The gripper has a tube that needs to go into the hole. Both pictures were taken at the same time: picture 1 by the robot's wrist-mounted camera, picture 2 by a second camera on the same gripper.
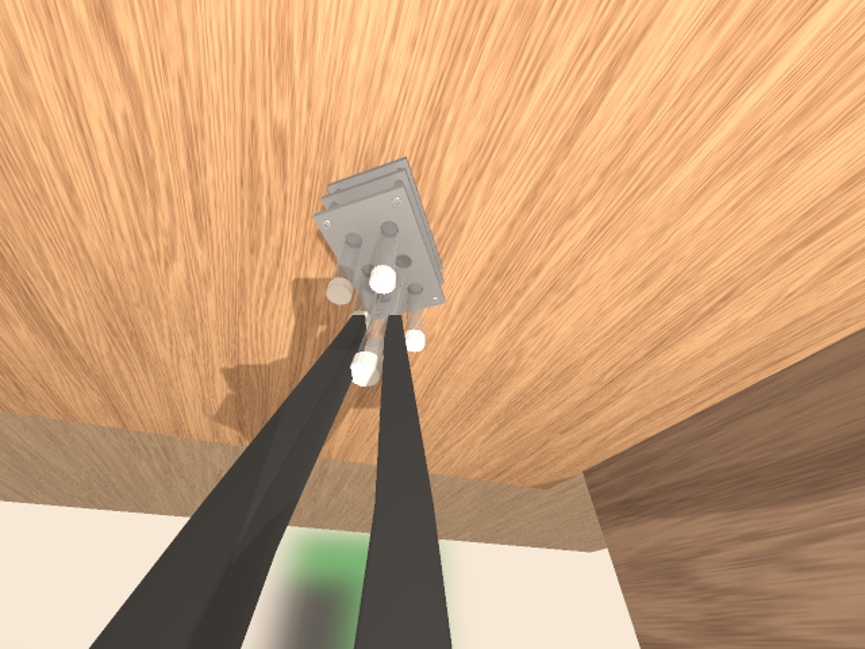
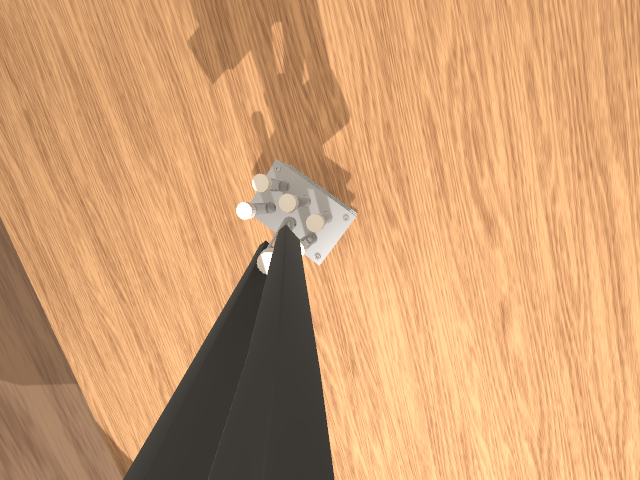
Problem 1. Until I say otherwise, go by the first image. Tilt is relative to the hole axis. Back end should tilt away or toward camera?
away

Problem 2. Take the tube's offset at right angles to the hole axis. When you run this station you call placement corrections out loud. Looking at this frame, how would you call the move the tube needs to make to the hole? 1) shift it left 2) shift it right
2

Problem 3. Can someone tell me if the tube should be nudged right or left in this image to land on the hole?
It should be nudged right.

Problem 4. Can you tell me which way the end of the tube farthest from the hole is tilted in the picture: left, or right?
Left

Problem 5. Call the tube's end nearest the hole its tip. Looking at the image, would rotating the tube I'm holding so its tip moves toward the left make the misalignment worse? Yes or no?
No

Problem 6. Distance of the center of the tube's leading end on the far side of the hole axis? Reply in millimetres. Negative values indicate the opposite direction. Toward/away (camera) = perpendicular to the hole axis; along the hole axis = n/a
1

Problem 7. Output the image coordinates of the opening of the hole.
[403, 261]

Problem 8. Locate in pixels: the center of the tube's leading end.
[396, 274]

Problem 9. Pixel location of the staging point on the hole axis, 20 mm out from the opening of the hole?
[401, 283]

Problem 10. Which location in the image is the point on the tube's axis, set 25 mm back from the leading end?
[389, 296]

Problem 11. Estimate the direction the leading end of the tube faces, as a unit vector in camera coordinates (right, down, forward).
[0.07, -0.57, 0.82]

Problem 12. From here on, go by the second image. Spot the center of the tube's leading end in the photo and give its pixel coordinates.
[289, 222]

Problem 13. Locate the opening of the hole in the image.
[291, 223]

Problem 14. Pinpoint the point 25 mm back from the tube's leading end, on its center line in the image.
[285, 230]

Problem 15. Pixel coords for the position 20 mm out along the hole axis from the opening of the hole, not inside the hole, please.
[282, 225]

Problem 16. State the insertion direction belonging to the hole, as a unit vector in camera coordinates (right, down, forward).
[0.21, -0.20, 0.96]

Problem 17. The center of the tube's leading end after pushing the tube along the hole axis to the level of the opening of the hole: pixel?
[293, 220]

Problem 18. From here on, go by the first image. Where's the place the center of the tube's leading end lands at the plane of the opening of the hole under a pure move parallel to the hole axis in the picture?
[398, 262]
